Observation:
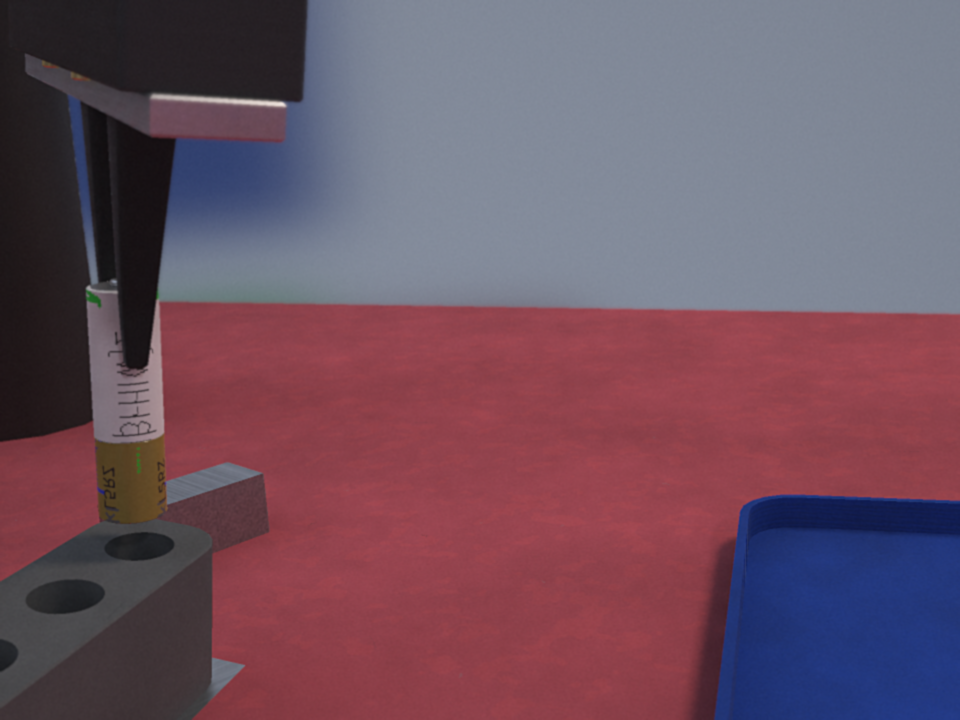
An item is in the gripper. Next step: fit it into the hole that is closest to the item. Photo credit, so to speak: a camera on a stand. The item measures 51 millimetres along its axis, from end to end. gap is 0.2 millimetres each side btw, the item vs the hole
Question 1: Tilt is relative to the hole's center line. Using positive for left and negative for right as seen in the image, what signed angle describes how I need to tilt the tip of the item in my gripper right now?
1.7°
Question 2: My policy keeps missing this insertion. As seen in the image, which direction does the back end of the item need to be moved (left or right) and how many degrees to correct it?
Right, 1.7 degrees
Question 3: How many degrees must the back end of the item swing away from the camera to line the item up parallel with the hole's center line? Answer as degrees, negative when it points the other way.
-2.6
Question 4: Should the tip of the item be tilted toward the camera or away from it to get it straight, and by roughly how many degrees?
Away from the camera, 2.6°
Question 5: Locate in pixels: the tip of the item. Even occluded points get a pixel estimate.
(133, 512)
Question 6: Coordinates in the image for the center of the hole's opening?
(139, 546)
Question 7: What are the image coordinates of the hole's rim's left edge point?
(104, 548)
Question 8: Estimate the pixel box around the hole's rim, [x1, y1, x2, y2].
[104, 532, 174, 560]
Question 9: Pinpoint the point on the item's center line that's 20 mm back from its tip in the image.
(129, 424)
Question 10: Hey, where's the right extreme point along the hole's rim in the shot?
(174, 543)
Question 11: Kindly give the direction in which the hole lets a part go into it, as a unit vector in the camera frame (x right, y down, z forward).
[-0.07, 0.96, 0.26]
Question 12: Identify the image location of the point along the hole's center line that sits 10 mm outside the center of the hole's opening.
(139, 503)
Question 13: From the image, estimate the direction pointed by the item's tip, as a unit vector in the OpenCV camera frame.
[-0.03, 0.97, 0.22]
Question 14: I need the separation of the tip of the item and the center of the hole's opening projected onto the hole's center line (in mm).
8.1
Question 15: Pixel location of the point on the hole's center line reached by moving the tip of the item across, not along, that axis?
(139, 512)
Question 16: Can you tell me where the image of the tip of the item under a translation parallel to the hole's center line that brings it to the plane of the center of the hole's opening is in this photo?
(133, 546)
